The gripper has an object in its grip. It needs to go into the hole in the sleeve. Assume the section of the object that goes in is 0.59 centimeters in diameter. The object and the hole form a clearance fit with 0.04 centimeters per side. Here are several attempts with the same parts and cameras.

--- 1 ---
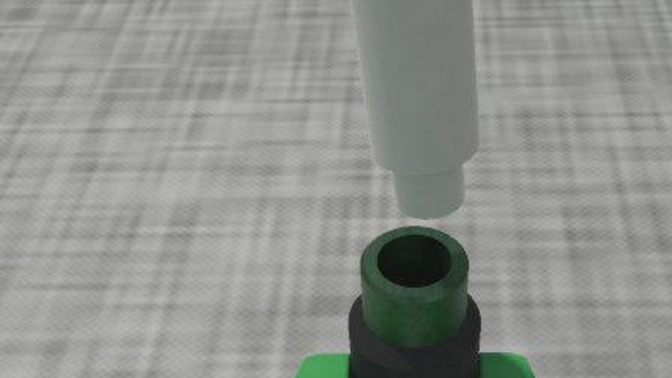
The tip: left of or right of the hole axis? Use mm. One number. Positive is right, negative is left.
1.4

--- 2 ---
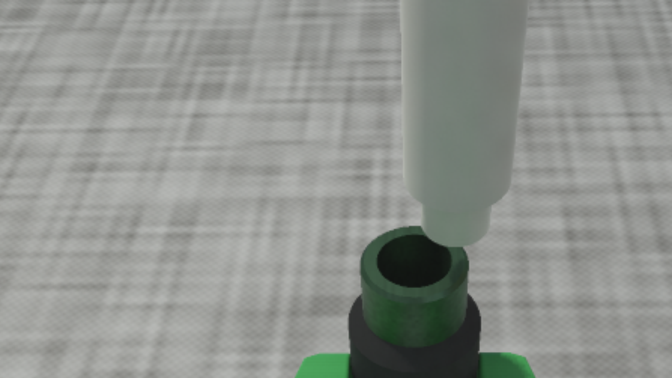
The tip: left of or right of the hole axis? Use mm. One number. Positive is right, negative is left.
3.5

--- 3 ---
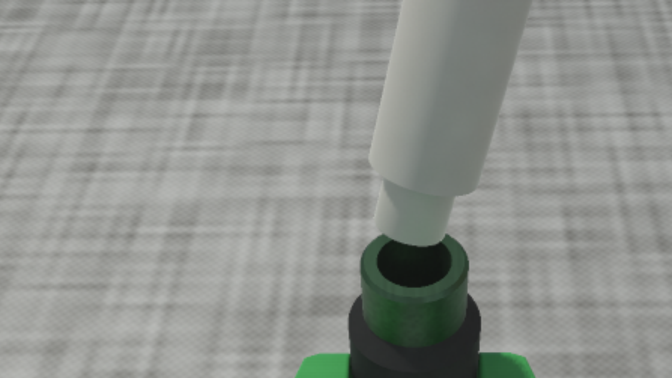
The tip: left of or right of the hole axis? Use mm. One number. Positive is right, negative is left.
-0.4

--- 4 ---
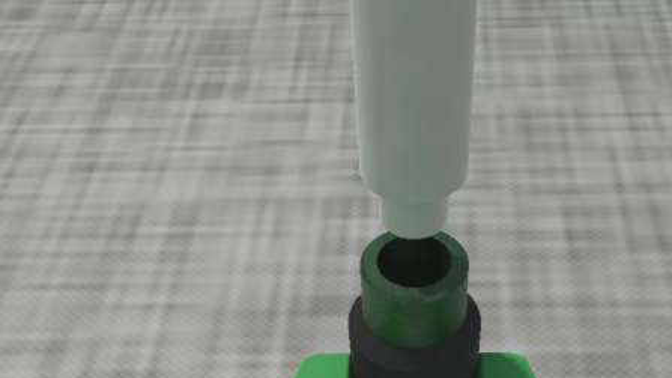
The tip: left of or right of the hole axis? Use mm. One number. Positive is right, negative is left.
0.0

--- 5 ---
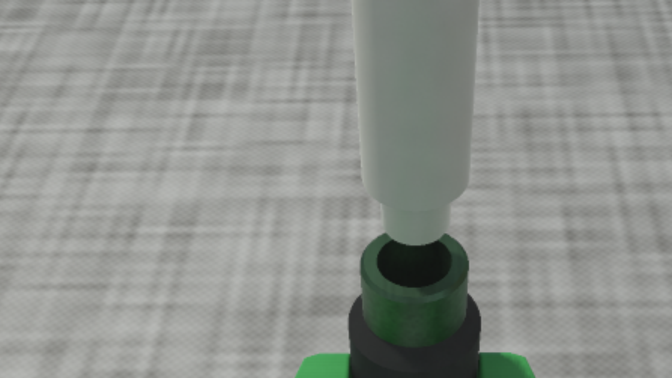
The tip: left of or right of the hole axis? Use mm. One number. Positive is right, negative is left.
0.1

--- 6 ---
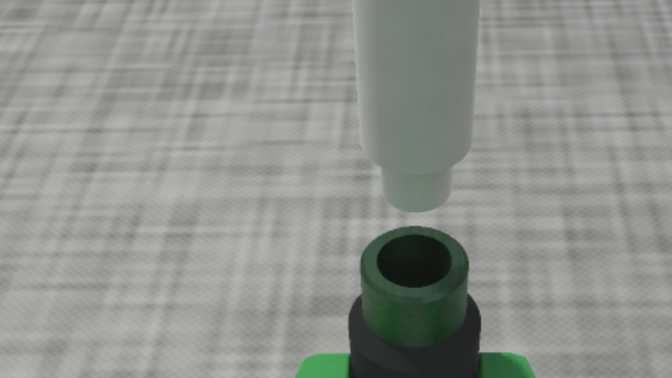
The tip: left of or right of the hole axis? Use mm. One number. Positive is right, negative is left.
0.2

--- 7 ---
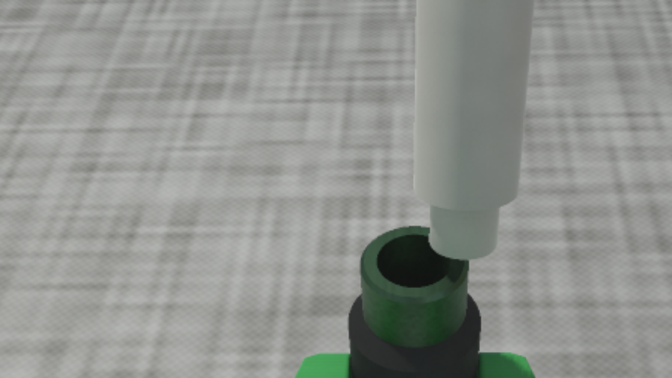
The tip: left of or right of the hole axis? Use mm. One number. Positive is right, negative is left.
4.3

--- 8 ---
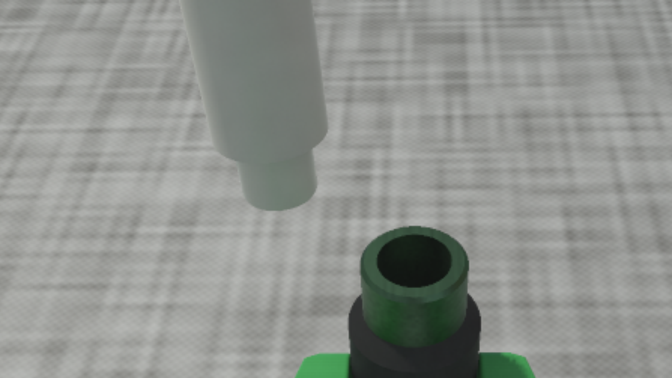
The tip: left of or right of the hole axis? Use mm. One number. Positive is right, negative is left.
-10.7
